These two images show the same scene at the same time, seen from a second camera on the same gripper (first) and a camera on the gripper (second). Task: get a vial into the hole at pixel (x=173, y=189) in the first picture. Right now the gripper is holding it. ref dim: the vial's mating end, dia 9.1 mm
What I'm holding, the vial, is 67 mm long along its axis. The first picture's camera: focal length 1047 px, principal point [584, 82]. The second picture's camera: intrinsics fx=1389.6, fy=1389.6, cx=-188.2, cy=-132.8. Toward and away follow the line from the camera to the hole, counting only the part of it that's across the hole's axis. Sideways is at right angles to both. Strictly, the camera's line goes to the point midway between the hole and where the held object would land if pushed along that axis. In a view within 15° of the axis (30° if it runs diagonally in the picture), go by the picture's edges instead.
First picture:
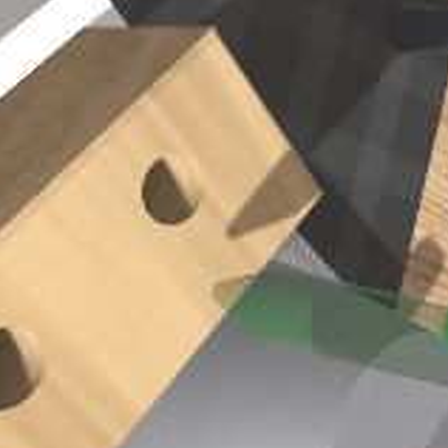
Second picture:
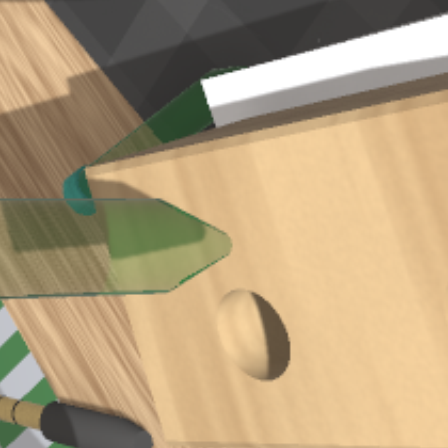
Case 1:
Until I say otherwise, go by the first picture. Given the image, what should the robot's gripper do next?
Tilt the vial's rear end 3 deg up in the image and 15 deg toward the camera, pivoting on its tip. Move the vial 12 mm up in the image and 5 mm toward the camera. Then guide it straight in.
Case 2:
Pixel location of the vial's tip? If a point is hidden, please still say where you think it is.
[217, 291]
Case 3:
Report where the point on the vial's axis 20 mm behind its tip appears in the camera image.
[352, 323]
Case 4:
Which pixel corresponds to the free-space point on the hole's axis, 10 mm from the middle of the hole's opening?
[224, 195]
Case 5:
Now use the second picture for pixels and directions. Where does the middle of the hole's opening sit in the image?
[252, 334]
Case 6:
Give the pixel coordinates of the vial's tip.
[224, 244]
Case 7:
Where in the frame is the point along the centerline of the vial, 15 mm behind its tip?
[99, 246]
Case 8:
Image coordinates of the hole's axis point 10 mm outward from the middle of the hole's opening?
[187, 363]
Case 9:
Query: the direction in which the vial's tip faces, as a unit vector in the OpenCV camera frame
[0.92, 0.09, 0.39]
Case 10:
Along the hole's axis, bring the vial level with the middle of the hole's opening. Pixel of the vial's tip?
[270, 226]
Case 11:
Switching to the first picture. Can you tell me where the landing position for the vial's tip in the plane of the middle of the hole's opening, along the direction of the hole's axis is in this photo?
[181, 284]
